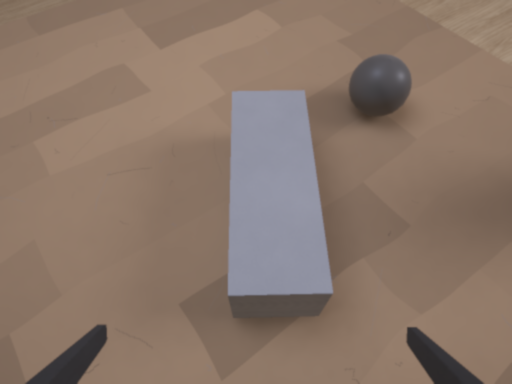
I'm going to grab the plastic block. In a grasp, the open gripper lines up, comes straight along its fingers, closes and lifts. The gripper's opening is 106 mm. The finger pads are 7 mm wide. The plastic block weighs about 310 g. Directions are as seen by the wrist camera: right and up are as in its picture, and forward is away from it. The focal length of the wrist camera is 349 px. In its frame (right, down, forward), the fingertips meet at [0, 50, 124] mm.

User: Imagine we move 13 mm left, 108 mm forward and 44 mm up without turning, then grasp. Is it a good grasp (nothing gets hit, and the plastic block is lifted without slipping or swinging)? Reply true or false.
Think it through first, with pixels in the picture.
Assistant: Open fingertips: [156, 199] and [316, 200]
Their height above the table: 19 mm
Way in: clear.
The fingers overlap it by 39 mm from their tips.
Width at the pads: 51 mm
Once gripped, the pads press on it head-on.
Weight: about 310 g
Center of mass: [271, 194]
The pads can hold that.
Answer: true

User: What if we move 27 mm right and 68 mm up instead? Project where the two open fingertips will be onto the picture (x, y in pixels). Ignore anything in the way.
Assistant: [181, 140] and [483, 141]

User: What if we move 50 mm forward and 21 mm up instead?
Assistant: [149, 250] and [363, 251]
